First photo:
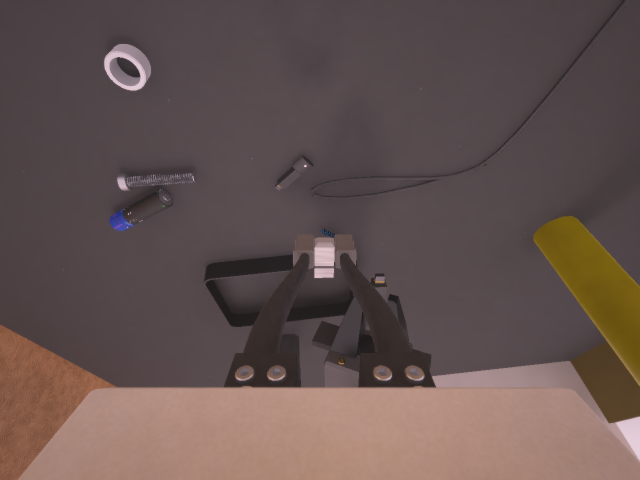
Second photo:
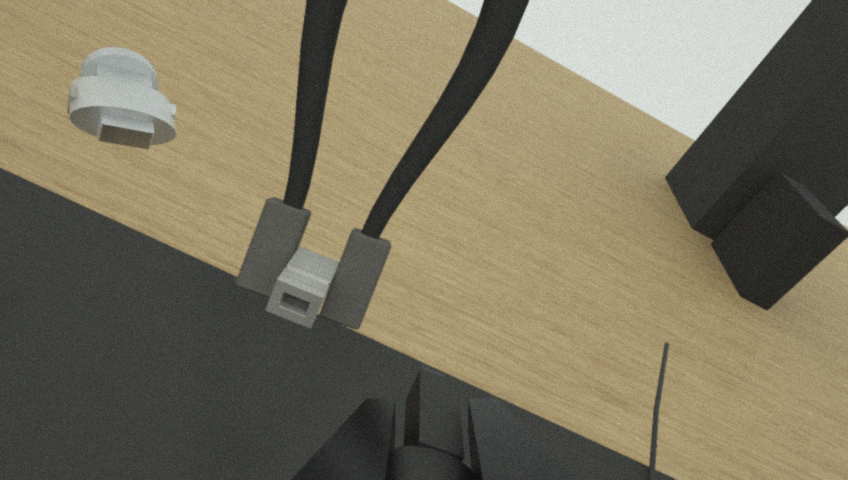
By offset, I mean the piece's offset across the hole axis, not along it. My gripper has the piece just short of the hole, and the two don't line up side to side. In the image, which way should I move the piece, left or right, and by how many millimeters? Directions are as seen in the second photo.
Left, 33 mm

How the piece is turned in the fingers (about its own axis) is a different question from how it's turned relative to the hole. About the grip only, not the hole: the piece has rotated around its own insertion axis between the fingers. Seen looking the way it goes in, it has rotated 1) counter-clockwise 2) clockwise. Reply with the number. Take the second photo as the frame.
2

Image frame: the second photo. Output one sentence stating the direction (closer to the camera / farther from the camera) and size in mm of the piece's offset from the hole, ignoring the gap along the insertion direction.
The piece is 7 mm farther from the camera.
